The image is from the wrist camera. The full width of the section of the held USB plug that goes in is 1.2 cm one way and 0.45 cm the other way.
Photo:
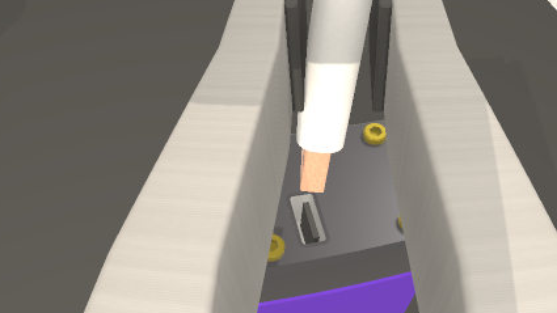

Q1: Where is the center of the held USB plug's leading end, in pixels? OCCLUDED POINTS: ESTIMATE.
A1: (312,171)

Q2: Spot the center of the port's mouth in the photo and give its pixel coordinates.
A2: (307,218)

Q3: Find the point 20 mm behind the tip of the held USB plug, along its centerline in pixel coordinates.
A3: (325,92)

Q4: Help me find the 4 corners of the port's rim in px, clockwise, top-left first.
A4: (289,197), (311,193), (326,240), (302,244)

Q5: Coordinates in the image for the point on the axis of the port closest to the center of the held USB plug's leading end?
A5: (313,176)

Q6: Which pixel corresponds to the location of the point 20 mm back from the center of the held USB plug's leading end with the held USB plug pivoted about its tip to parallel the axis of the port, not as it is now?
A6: (320,106)

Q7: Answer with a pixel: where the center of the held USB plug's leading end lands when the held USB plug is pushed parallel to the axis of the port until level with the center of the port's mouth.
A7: (306,214)

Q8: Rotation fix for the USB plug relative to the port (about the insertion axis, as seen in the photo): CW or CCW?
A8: CCW

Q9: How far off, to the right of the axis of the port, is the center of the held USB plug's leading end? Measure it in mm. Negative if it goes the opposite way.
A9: -0.3

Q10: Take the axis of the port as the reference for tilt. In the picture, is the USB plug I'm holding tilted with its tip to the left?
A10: Yes

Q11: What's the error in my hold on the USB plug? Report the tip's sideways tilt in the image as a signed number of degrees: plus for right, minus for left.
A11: -1.6°

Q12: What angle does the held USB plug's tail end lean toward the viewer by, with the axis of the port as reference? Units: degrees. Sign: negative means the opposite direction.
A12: -11.3

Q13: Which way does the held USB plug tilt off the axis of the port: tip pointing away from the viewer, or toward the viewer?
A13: toward

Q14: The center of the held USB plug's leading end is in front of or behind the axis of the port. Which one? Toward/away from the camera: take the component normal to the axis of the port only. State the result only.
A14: behind

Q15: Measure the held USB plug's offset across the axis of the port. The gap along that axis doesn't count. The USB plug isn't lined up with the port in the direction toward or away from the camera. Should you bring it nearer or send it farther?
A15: Nearer

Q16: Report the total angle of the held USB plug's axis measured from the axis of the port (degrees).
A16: 11.4
